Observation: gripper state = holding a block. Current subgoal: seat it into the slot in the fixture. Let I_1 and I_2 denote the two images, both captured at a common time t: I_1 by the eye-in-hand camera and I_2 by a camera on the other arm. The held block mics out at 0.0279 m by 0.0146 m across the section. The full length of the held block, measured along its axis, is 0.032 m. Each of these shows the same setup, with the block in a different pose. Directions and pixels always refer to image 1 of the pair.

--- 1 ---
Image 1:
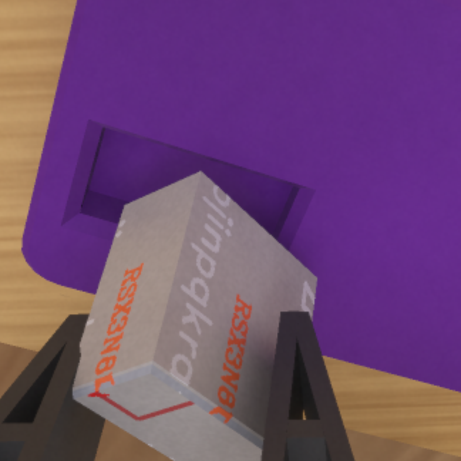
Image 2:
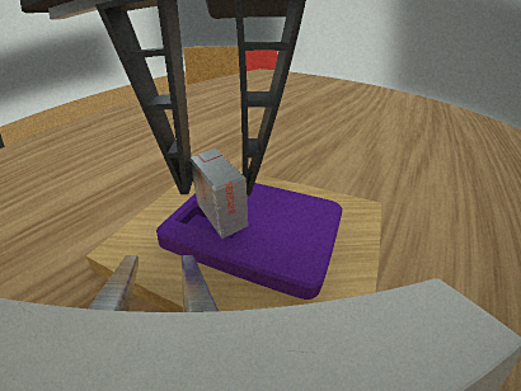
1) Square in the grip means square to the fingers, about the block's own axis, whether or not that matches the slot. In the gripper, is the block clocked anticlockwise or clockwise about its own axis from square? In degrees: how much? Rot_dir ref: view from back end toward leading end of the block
anticlockwise, 32 degrees
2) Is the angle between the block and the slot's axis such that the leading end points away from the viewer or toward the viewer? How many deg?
toward, 12 degrees
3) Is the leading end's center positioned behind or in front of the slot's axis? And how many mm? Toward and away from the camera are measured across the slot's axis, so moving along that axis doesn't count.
behind, 1.1 mm
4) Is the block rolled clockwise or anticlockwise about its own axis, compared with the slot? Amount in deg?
clockwise, 36 degrees
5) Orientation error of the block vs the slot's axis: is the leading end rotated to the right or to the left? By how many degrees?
right, 1 degree
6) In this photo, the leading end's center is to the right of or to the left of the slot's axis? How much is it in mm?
right, 6.7 mm
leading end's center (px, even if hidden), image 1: (225, 238)

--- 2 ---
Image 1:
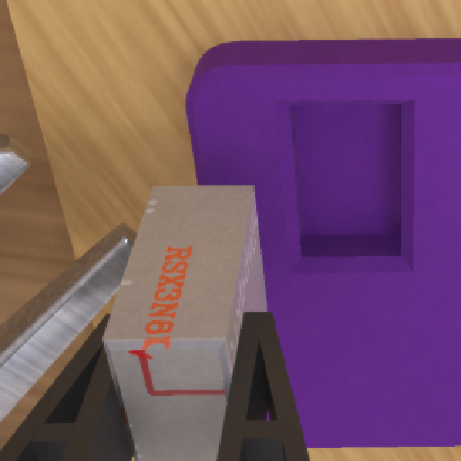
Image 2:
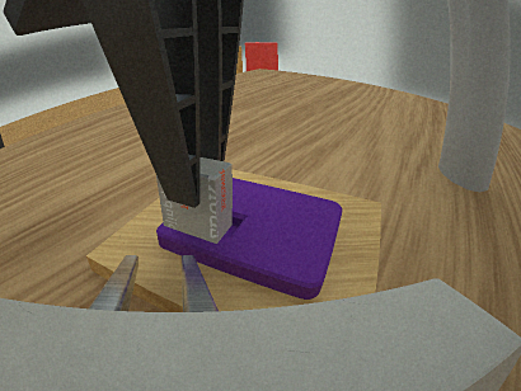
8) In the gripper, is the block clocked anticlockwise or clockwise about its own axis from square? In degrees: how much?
0 degrees
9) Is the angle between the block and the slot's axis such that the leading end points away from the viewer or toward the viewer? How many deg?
0 degrees
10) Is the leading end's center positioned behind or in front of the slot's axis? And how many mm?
behind, 7.9 mm
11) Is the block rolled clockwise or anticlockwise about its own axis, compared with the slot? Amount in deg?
0 degrees
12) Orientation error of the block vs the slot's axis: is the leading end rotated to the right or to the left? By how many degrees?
0 degrees
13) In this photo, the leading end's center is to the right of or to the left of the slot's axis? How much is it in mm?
left, 19.4 mm
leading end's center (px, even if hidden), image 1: (215, 255)

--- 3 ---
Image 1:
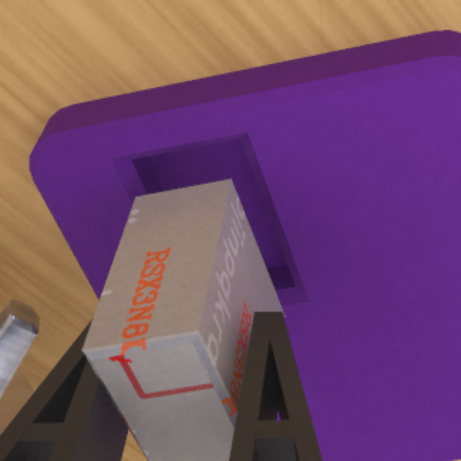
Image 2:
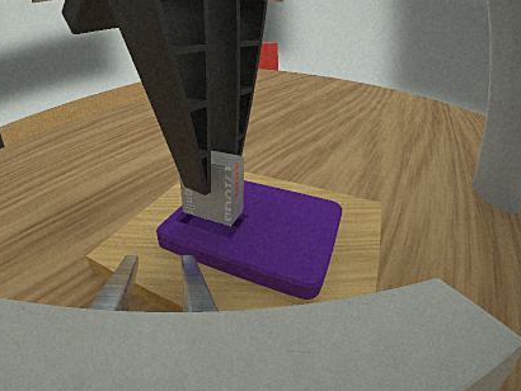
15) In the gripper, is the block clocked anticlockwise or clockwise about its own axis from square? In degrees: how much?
anticlockwise, 12 degrees
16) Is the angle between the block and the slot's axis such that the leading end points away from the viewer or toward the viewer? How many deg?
0 degrees
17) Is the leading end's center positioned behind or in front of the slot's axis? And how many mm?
behind, 1.0 mm
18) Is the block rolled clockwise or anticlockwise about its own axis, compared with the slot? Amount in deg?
0 degrees
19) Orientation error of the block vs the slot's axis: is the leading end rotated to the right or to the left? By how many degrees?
0 degrees
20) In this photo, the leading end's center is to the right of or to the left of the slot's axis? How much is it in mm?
right, 0.5 mm
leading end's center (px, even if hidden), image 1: (214, 255)

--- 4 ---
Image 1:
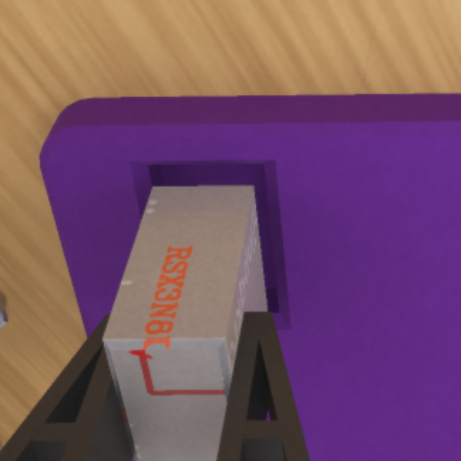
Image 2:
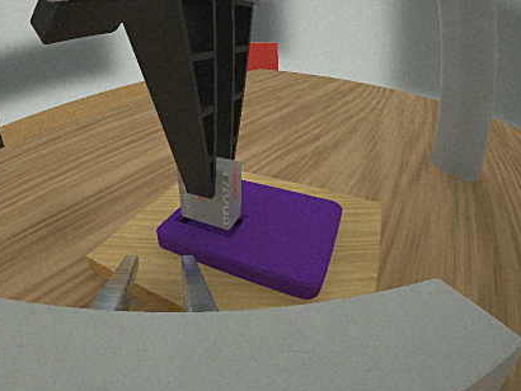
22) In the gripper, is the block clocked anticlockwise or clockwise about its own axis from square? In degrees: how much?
0 degrees
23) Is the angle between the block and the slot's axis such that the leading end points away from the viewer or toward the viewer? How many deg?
0 degrees
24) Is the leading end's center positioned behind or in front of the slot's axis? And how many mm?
0.0 mm
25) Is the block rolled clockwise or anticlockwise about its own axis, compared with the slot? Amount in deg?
0 degrees
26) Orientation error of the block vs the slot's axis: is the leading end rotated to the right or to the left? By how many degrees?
0 degrees
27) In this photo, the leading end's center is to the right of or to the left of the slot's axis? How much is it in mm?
0.0 mm
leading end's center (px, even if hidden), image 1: (215, 255)
